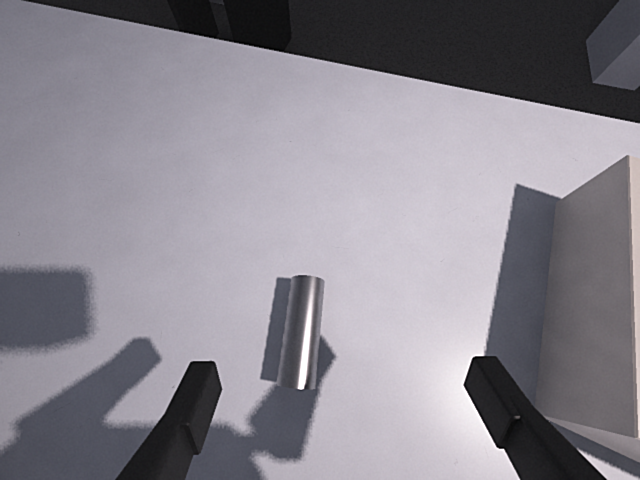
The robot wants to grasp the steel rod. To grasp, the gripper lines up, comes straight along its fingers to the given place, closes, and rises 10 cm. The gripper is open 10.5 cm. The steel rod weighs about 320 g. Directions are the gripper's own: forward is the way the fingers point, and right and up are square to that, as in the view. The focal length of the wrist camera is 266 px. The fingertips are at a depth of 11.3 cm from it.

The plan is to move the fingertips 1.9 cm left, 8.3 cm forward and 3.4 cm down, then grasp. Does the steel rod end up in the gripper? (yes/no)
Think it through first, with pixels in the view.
Open fingertips: [238, 308] and [376, 306]
Their height above the table: 1.2 cm
Way in: clear.
The fingers overlap it by 3.1 cm from their tips.
Width at the pads: 2.7 cm
Once gripped, the pads press on it about 5° from head-on.
Weight: about 320 g
Center of mass: [302, 329]
The pads can hold that.
Answer: yes
